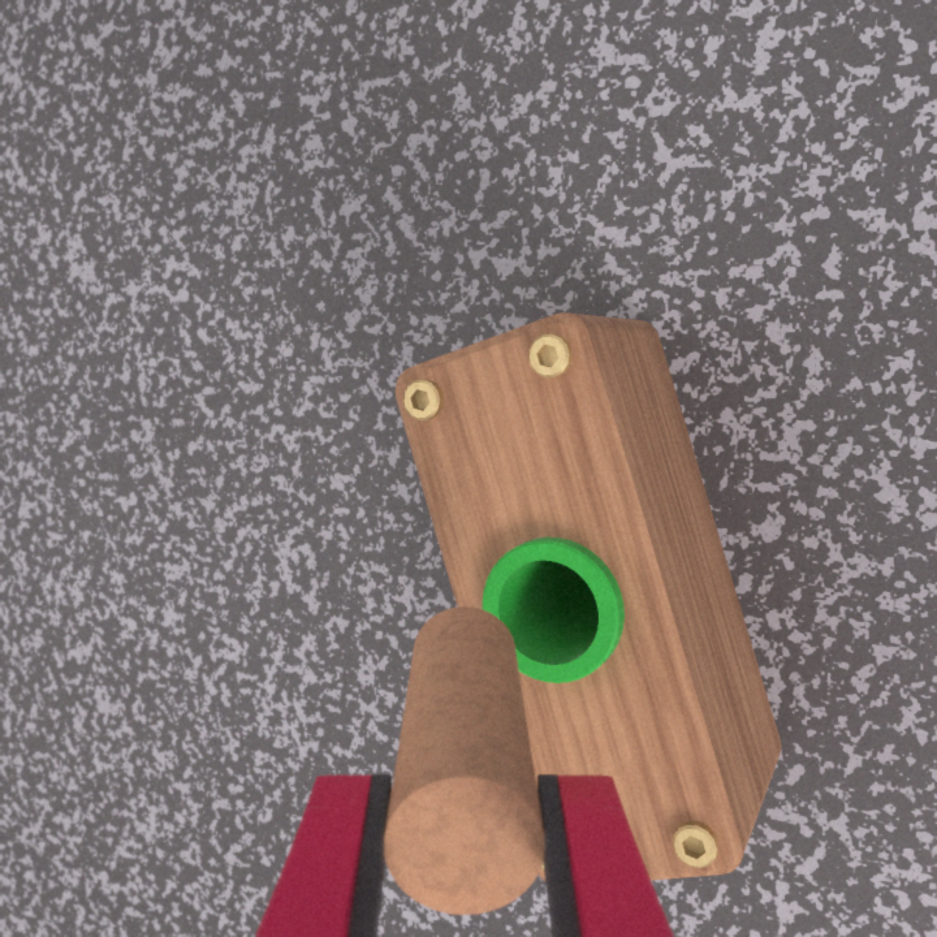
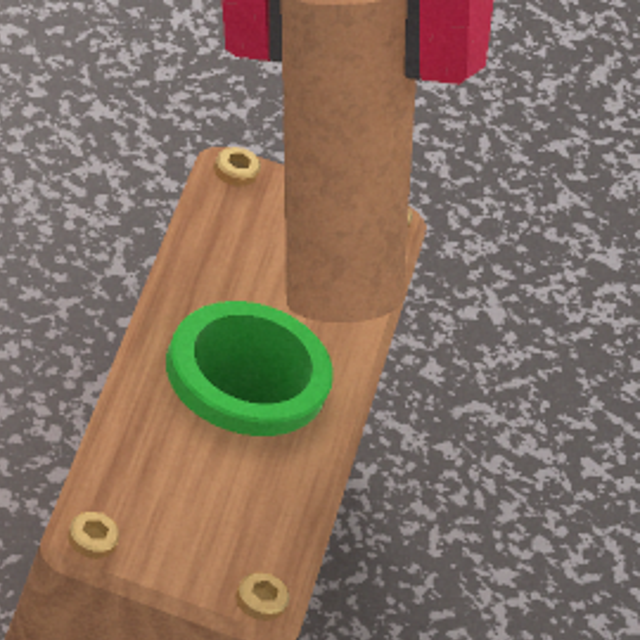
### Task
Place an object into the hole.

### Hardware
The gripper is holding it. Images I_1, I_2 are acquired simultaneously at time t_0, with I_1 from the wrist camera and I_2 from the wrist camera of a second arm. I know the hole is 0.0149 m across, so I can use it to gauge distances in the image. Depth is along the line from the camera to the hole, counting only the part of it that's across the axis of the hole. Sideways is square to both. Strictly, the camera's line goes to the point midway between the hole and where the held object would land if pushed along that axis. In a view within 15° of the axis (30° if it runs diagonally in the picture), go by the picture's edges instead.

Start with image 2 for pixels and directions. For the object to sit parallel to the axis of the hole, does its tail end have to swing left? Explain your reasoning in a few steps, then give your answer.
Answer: Tip at [344, 299]
30 mm back along its center line: [349, 57]
If it were straight, that would be at [435, 111]
The difference has a component of 101.3 px left
At about 9.24 px/mm, that's 101.3 / 9.24 = 11.0 mm
Its tail end leans asin(11.0 / 30) = 22° that way, so its tip points right
Answer: No

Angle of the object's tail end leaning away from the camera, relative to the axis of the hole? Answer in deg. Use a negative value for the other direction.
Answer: 16

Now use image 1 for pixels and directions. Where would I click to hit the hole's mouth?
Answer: [547, 612]

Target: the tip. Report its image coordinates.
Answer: [464, 653]

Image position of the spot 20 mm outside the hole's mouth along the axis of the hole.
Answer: [489, 652]

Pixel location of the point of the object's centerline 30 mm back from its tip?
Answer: [464, 791]

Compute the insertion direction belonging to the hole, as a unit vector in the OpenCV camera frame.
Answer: [0.42, -0.11, 0.90]

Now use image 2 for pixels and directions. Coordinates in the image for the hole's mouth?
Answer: [253, 358]

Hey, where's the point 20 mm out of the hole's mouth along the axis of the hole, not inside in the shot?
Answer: [303, 246]

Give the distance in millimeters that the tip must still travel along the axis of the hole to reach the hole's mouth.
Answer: 13.6 mm

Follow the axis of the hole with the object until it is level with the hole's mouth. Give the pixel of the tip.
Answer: [308, 373]

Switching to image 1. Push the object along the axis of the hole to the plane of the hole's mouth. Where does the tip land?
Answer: [505, 626]
